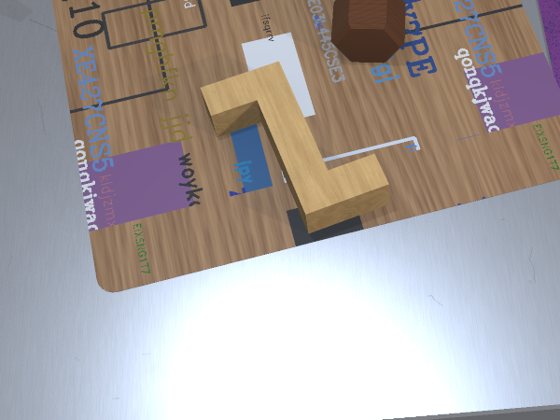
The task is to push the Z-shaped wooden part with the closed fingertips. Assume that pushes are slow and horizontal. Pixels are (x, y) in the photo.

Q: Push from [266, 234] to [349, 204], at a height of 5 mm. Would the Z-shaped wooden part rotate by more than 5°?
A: Yes
